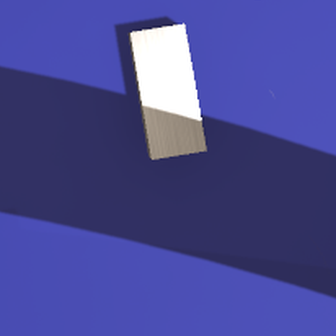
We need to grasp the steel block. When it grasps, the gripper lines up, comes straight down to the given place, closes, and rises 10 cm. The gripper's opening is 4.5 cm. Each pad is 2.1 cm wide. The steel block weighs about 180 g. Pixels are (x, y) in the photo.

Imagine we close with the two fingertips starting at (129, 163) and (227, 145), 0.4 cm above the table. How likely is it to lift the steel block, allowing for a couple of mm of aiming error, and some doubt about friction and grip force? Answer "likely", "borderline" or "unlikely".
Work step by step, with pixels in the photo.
Way in: clear.
The fingers overlap it by 1.3 cm from their tips.
Width at the pads: 2.3 cm
Once gripped, the pads press on it head-on.
Weight: about 180 g
Center of mass: (166, 90), 2.5 cm horizontally from the middle of where it's gripped
The pads can hold that.
Answer: likely
